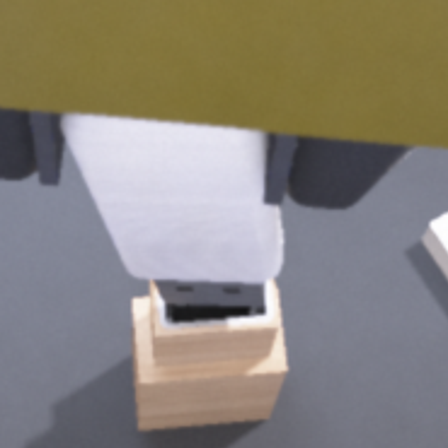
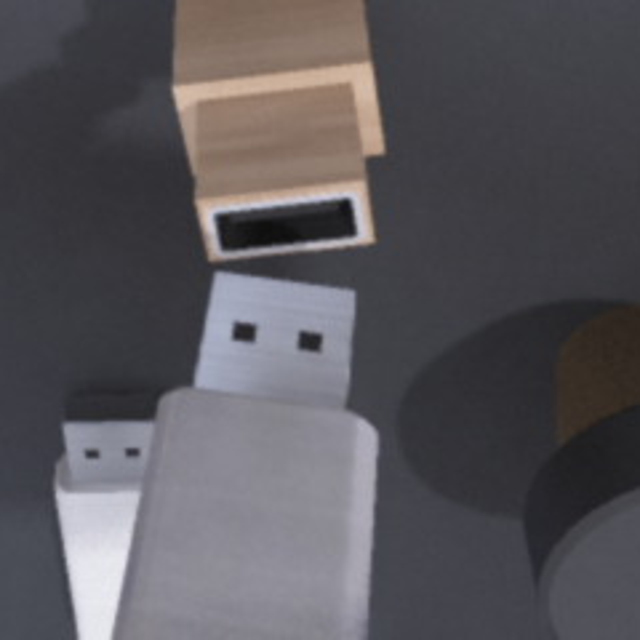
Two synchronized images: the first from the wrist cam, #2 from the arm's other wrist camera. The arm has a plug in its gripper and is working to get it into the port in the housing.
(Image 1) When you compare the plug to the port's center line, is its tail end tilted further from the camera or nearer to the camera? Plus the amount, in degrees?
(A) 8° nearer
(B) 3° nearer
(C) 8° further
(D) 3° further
B
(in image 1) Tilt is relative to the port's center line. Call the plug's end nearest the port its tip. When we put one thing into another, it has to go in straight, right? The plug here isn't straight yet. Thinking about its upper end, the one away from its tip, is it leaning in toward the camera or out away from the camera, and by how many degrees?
In toward the camera, 3 degrees.
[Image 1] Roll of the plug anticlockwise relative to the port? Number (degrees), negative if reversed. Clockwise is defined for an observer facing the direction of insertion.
-10
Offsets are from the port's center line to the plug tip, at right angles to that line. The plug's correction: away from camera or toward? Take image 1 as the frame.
Away from the camera.
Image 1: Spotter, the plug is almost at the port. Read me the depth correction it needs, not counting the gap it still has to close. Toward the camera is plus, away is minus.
-0.8 mm
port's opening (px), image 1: (215, 301)
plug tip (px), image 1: (214, 287)
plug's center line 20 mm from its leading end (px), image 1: (196, 223)
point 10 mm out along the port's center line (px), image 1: (220, 272)
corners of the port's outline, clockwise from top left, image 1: (162, 286), (263, 278), (268, 316), (165, 324)
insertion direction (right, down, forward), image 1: [-0.09, 0.41, 0.91]
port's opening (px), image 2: (285, 224)
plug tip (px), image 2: (284, 297)
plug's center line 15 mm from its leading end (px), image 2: (262, 462)
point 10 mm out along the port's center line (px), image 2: (290, 319)
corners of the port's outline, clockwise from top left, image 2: (212, 212), (351, 196), (358, 236), (221, 252)
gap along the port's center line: 7.1 mm
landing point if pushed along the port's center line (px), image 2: (280, 231)
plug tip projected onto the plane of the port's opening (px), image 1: (211, 307)
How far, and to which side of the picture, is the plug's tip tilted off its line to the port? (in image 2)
9° to the right
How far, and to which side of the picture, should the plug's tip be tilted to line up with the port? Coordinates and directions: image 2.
9° to the left
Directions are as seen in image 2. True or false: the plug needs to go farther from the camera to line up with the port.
False
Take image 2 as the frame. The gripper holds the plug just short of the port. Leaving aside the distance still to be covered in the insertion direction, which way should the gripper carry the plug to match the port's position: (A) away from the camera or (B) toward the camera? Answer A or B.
B
